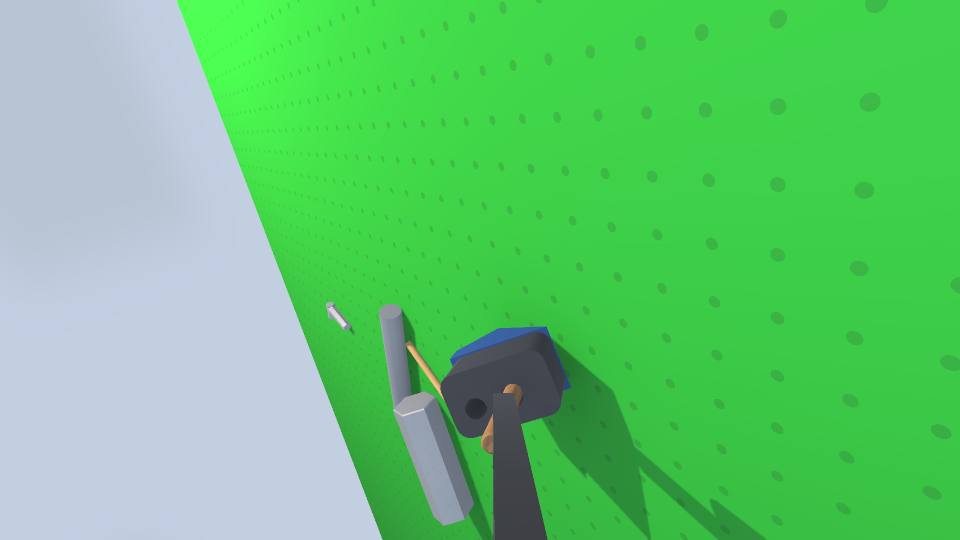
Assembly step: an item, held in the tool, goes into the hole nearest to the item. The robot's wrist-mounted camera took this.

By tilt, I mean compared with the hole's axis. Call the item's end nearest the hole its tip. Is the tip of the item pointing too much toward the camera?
No
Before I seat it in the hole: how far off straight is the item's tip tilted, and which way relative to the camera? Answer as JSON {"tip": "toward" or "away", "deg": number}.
{"tip": "away", "deg": 4}
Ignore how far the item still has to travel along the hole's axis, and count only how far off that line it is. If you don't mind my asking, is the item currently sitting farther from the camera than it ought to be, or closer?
closer
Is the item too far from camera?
No
